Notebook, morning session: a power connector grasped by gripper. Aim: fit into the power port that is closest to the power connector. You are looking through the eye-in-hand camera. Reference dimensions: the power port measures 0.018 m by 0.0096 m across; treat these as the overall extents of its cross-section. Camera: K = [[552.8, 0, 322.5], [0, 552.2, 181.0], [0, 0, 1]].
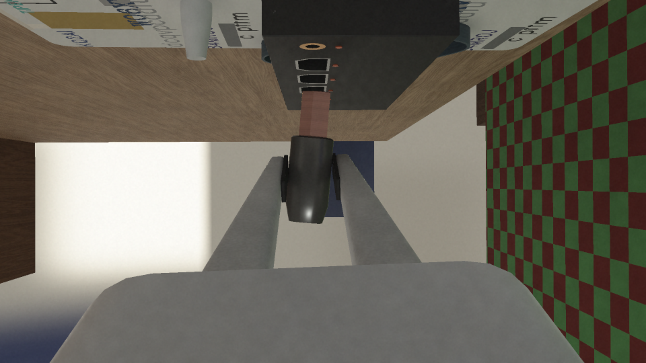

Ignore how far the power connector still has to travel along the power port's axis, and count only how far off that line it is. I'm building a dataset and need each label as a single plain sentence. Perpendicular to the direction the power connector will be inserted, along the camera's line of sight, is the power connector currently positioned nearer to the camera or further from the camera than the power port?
It is positioned further from the camera.
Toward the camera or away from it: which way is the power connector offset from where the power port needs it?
Away
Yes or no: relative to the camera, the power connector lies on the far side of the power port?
Yes
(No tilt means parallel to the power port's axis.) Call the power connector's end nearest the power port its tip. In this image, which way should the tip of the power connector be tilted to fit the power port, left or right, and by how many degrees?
Left, 5 degrees
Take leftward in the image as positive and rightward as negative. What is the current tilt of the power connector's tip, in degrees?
-5°
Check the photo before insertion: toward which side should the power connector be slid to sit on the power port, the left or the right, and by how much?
The left, 1 mm
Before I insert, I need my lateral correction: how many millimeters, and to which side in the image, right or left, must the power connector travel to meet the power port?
1 mm, left
